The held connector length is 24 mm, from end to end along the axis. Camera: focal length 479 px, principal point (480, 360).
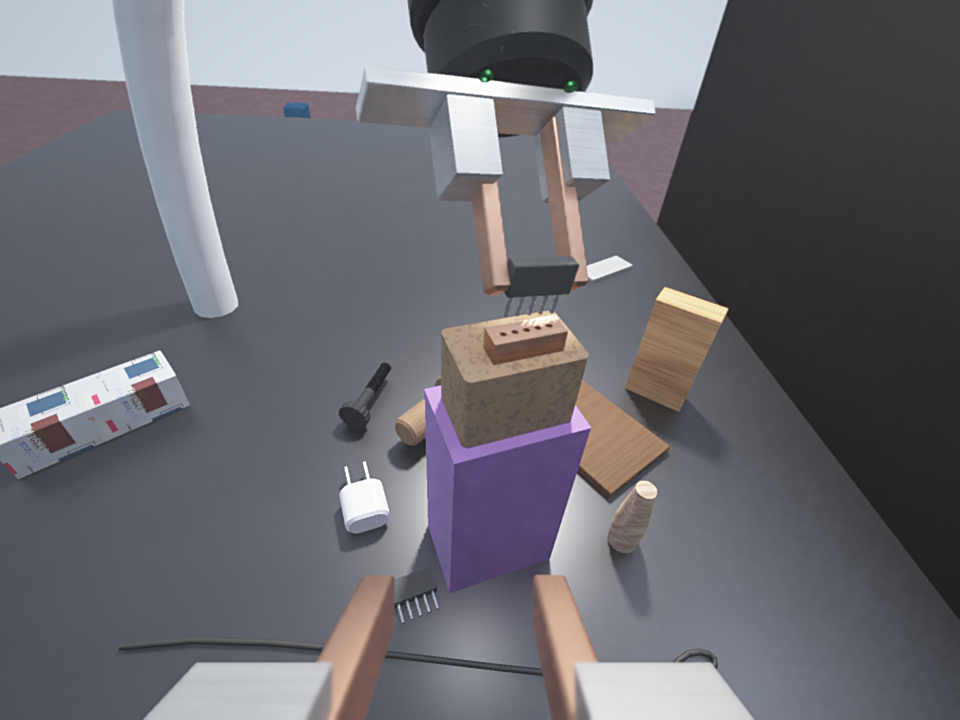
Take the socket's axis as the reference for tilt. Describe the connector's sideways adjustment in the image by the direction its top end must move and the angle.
Left, 7°

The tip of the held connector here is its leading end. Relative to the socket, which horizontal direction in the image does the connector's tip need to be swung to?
Right

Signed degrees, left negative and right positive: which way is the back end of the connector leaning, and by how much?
+7°
